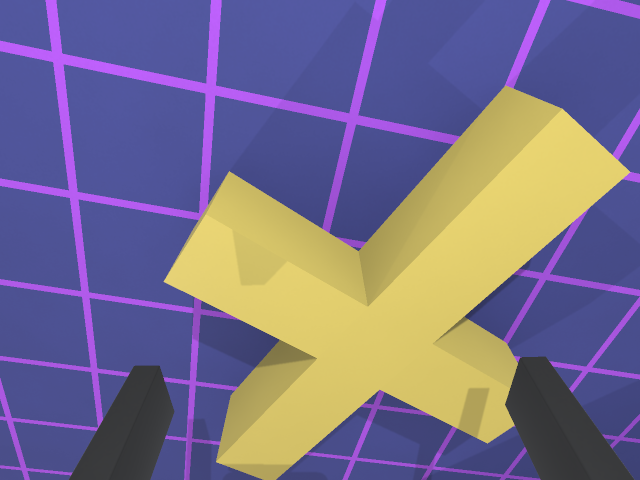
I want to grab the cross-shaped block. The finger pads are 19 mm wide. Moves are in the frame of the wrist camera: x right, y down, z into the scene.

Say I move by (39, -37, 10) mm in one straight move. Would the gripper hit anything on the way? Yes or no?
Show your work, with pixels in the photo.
Path of the gripper's tip: (339, 386) to (470, 248)
Height above the table: 51 mm to 24 mm
After 41 mm, a finger hits the cross-shaped block at (275, 256).
Answer: Yes

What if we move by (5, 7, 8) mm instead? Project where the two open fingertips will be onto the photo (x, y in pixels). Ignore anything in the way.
(196, 402) and (517, 395)

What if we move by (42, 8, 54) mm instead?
(323, 359) and (552, 354)

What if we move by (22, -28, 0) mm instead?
(251, 285) and (596, 277)

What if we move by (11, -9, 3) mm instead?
(212, 355) and (548, 347)
